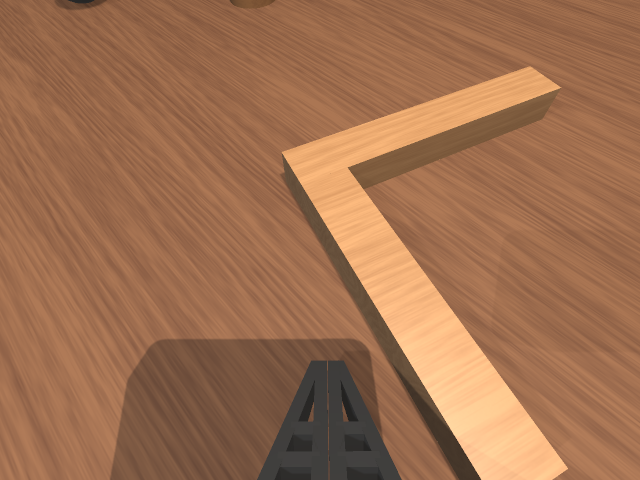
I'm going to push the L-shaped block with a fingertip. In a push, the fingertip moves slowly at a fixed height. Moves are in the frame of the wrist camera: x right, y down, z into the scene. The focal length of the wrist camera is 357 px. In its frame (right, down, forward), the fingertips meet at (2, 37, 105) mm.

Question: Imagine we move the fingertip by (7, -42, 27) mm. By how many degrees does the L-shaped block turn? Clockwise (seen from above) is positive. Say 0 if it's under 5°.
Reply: 0

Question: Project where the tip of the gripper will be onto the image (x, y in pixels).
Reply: (345, 226)

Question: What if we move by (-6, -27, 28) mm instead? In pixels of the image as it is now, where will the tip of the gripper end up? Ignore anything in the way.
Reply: (309, 267)

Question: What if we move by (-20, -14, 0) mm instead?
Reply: (258, 317)

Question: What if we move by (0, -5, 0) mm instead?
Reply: (327, 349)
